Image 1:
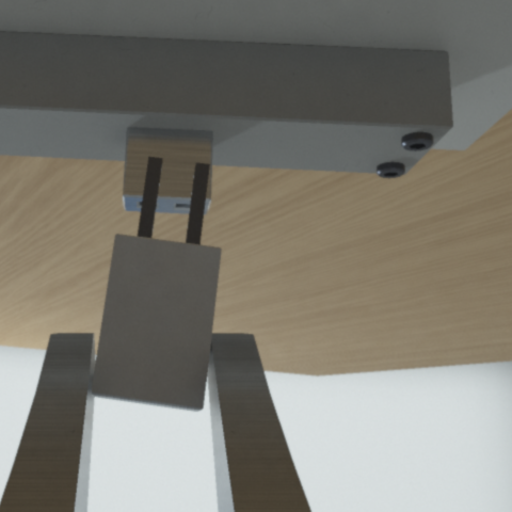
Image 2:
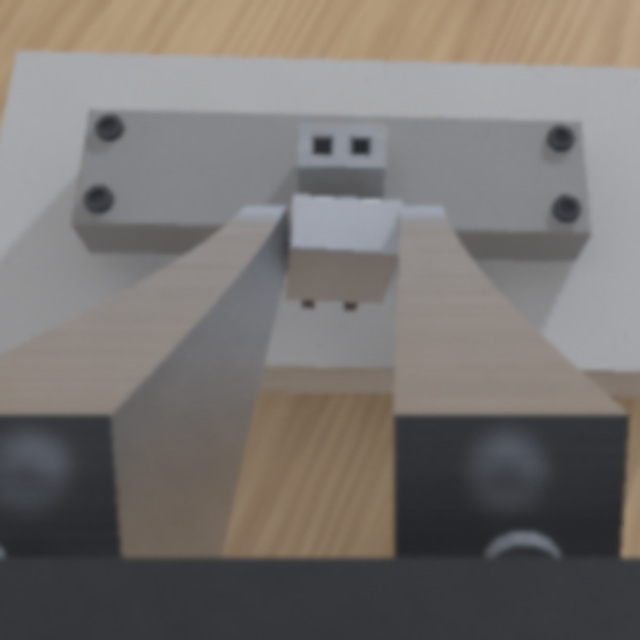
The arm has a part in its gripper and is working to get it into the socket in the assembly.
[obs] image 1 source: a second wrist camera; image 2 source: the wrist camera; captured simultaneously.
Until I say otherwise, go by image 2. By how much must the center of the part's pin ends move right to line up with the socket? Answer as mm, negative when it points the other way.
3.3
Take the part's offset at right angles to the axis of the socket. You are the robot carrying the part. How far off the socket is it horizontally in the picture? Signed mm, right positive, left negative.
-3.3 mm
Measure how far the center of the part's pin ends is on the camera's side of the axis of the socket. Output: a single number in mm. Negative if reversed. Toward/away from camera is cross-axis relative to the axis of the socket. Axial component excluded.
35.3
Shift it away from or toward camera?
Away
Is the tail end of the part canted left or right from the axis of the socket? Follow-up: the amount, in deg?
right, 5 deg
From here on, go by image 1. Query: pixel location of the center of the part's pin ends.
[178, 162]
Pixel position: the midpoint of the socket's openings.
[166, 206]
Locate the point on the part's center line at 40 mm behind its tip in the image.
[146, 402]
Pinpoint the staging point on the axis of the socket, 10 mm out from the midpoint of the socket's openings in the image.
[164, 251]
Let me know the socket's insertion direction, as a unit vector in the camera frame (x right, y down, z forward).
[0.06, -0.96, 0.27]
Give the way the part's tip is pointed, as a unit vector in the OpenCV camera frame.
[0.14, -0.95, 0.27]
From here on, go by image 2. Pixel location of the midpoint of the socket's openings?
[341, 145]
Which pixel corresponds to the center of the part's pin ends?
[328, 303]
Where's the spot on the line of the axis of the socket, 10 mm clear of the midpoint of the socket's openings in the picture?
[341, 123]
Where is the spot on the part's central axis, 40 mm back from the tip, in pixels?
[346, 224]
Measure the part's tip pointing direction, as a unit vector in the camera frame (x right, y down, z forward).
[-0.14, 0.44, 0.89]
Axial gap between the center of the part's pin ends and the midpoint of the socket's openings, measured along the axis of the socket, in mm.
3.2 mm
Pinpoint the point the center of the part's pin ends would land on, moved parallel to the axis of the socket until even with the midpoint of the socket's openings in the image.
[329, 308]
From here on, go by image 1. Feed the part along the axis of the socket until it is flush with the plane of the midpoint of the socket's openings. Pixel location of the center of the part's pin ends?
[179, 145]
